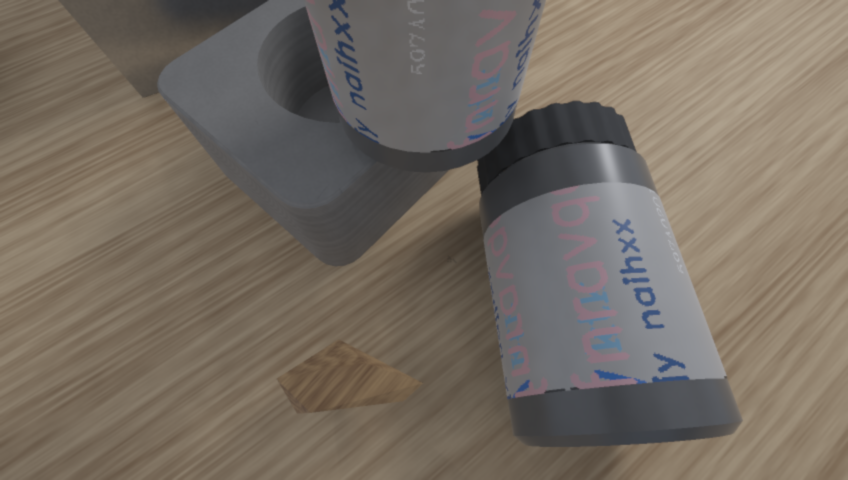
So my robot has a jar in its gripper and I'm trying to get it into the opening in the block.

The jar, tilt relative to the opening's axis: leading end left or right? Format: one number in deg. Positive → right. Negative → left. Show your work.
Leading end at [426, 104]
20 mm back along its center line: [425, 34]
If it were straight, that would be at [426, 34]
The difference has a component of 1.1 px left
At about 4.76 px/mm, that's 1.1 / 4.76 = 0.2 mm
Its top leans asin(0.2 / 20) = 1° that way, so its leading end points right
=> 1

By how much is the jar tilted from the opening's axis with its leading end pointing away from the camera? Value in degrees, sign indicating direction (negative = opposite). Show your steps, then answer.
Leading end at [426, 104]
20 mm back along its center line: [425, 34]
If it were straight, that would be at [426, 34]
The difference has a component of 0.3 px farther from the camera
At about 3.33 px/mm, that's 0.3 / 3.33 = 0.1 mm
Its top leans asin(0.1 / 20) = 0° that way
=> 0

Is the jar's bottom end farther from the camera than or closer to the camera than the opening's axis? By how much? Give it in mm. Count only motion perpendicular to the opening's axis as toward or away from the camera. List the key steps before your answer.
Leading end at [426, 104], opening at [346, 53]
Gap along the axis ≈ 1.6 mm
Pushed straight in, it lands at [426, 109]
Its miss has a component of 62.4 px closer to the camera
Scale that way ≈ 2.73 px/mm
Offset = 62.4 / 2.73 = 22.9 mm
=> Closer, 22.9 mm

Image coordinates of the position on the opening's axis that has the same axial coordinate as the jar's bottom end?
[345, 48]
